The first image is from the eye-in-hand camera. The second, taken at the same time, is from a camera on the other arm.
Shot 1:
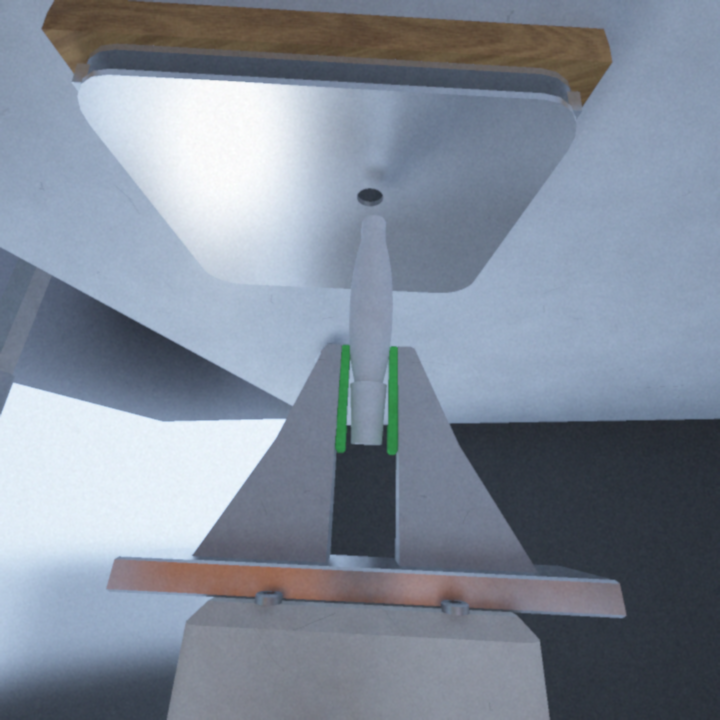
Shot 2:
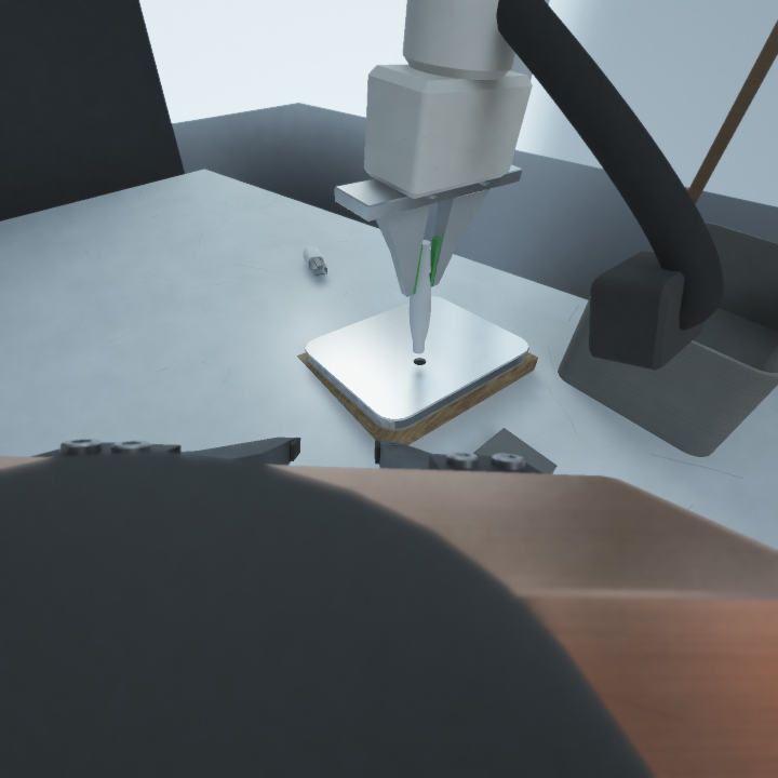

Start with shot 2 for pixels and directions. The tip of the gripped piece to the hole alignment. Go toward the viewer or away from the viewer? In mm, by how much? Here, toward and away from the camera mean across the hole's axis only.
Away, 1.0 mm

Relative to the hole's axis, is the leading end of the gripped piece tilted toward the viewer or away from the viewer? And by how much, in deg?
0°

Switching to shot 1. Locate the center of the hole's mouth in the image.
[370, 197]

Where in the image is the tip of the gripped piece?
[373, 222]

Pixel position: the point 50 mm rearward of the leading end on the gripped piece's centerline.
[368, 384]

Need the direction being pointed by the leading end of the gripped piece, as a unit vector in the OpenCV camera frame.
[0.04, -0.97, 0.25]

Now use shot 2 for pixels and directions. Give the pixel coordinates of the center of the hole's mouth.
[419, 361]

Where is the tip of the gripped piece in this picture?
[418, 350]

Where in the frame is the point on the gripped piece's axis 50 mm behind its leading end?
[421, 271]

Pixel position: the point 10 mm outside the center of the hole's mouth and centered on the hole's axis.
[420, 347]

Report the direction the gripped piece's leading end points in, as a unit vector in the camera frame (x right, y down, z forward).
[0.01, 0.78, 0.63]

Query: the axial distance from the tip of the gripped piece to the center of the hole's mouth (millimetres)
8.6 mm

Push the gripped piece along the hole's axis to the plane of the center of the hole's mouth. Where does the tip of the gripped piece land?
[417, 362]

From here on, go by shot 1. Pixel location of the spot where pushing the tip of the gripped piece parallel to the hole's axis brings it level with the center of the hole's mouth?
[374, 197]
